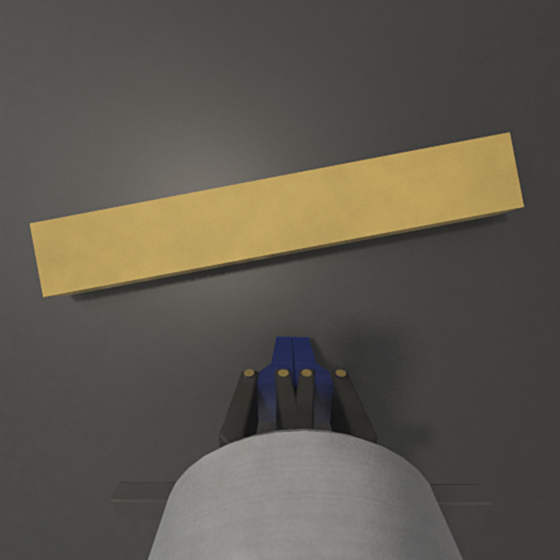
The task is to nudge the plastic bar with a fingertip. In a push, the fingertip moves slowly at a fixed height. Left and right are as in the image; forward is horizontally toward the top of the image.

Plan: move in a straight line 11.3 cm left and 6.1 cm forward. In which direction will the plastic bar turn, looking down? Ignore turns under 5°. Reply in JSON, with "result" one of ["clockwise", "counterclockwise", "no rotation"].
{"result": "clockwise"}

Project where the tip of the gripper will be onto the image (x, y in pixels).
(92, 245)

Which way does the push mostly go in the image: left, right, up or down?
left

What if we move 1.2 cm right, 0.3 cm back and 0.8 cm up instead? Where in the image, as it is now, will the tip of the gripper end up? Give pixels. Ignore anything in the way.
(315, 364)
